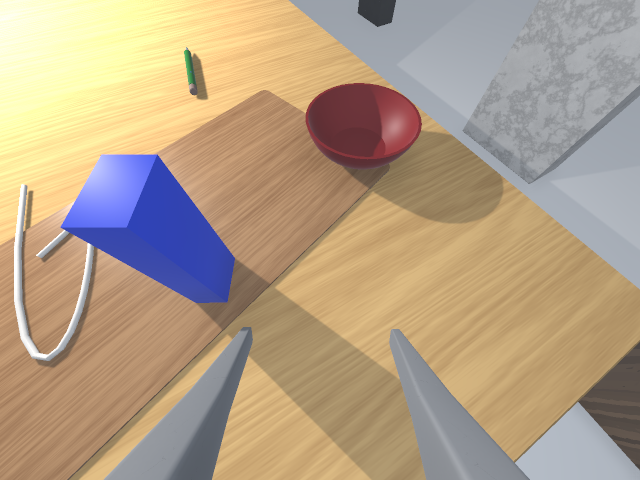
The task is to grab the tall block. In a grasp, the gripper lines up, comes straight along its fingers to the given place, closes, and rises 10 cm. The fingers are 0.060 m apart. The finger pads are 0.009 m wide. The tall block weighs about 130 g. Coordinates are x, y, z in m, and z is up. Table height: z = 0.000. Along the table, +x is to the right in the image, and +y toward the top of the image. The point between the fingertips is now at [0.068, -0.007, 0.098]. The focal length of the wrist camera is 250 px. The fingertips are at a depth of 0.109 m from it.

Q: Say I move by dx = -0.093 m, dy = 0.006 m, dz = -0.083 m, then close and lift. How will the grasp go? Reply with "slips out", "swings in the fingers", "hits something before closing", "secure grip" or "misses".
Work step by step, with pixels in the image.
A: Open fingertips: [154, 339] and [235, 341]
Their height above the table: 0.015 m
Way in: clear.
Between the pads: nothing. They close 0.045 m to the side of it.
Answer: misses

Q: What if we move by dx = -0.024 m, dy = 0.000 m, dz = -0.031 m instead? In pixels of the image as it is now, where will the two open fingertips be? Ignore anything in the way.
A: [222, 341] and [331, 343]

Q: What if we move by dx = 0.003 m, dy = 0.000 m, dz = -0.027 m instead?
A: [269, 340] and [382, 342]

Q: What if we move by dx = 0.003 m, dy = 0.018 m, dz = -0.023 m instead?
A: [271, 304] and [380, 305]

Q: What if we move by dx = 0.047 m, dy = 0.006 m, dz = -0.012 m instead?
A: [356, 324] and [479, 326]
